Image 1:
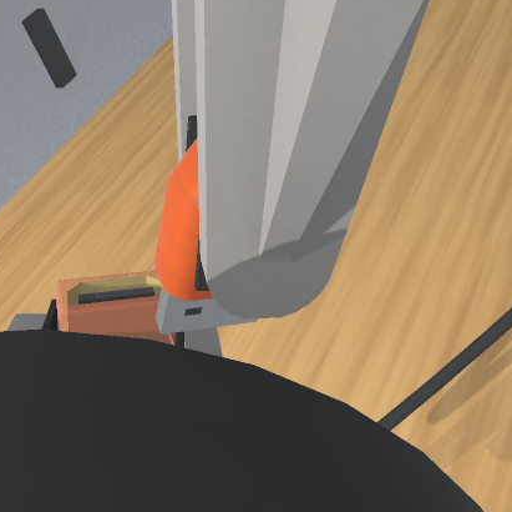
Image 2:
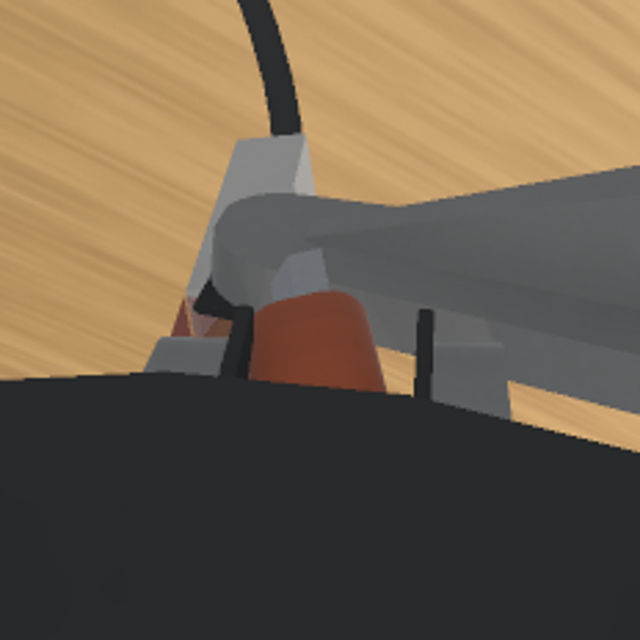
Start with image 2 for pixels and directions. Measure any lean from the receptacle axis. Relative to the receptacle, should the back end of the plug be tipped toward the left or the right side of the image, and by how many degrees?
Toward the left side, 9 degrees

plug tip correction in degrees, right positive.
9

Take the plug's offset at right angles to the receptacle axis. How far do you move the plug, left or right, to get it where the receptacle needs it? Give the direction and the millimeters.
4.9 mm left

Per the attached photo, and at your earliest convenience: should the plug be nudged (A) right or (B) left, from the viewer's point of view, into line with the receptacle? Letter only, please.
B

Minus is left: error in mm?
4.9 mm

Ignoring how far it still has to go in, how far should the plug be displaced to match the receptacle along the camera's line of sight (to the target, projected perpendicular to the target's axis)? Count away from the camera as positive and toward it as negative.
+13.1 mm

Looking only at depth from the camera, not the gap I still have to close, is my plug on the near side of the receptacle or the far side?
It's on the near side.

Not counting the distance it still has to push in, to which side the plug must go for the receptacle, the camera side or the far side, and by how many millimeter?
To the far side, 13.1 mm.

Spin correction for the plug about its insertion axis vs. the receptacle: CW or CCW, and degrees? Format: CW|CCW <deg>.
CW 3

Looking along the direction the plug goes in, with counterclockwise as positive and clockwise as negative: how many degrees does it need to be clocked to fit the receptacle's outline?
-3°

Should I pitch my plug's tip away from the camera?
No.
